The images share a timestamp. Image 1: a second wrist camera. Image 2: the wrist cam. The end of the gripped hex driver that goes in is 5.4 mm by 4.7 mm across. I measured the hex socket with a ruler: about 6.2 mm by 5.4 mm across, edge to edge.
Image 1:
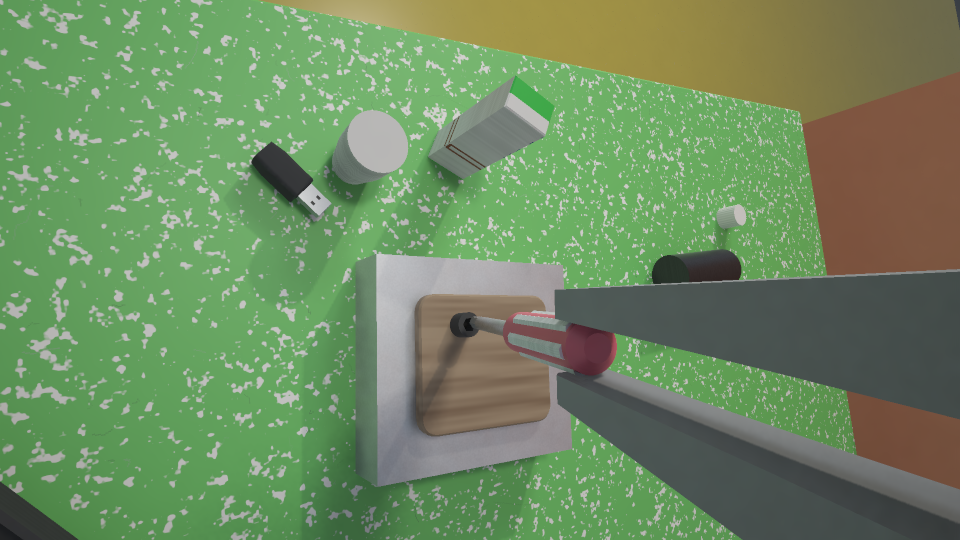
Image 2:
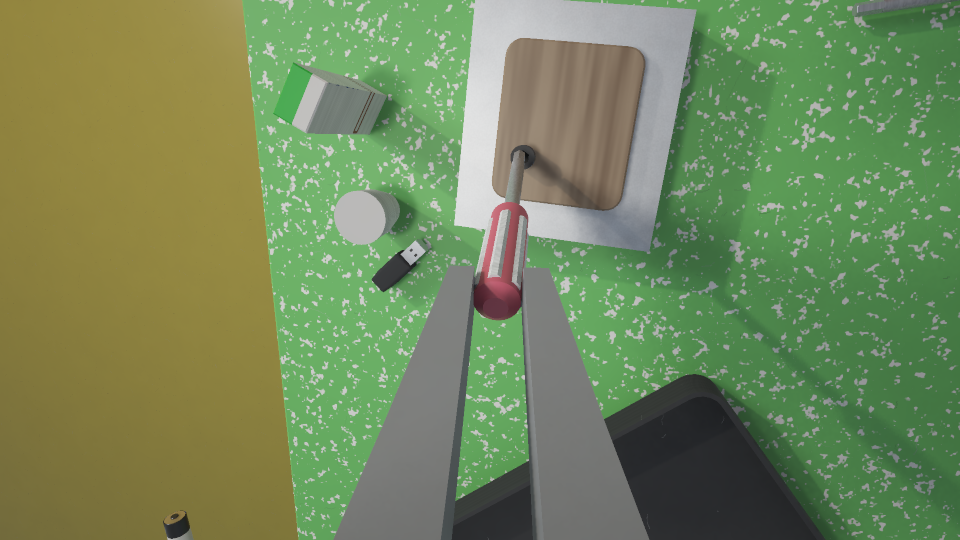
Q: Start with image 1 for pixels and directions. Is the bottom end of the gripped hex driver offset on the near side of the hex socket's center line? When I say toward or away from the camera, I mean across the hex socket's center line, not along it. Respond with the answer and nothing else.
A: No

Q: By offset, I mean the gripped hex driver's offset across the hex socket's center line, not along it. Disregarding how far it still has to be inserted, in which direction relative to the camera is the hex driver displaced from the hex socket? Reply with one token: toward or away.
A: away

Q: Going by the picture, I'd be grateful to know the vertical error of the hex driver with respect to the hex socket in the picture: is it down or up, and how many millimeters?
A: Up, 0.9 mm

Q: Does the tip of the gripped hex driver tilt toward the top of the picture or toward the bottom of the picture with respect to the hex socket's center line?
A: Up

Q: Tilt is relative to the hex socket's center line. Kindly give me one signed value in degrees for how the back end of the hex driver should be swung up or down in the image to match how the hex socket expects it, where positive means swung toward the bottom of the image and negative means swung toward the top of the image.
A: -4.0°

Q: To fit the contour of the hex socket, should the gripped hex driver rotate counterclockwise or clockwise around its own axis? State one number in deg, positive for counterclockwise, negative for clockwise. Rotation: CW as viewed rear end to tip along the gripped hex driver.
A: -4.3

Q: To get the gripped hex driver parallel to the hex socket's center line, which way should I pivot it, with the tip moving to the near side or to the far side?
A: Near side

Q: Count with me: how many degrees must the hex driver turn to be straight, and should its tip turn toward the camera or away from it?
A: 18.4 degrees, toward the camera.

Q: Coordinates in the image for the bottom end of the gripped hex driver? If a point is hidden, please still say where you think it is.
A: (475, 322)

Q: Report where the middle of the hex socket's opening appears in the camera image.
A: (469, 324)

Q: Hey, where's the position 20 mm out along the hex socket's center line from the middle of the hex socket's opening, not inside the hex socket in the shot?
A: (496, 322)

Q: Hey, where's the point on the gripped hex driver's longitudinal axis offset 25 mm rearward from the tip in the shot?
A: (491, 325)

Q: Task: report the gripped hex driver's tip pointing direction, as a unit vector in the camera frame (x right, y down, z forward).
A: [-0.25, 0.05, 0.97]

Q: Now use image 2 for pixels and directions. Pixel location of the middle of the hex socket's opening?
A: (522, 157)

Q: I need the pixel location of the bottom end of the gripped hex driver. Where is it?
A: (519, 155)

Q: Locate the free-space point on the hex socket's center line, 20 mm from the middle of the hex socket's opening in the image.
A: (517, 159)

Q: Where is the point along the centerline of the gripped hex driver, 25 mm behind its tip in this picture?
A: (516, 178)

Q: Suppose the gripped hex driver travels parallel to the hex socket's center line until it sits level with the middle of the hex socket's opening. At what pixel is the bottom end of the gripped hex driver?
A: (520, 155)

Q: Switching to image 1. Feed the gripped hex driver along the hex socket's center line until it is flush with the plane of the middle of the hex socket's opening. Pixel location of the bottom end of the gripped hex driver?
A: (471, 322)
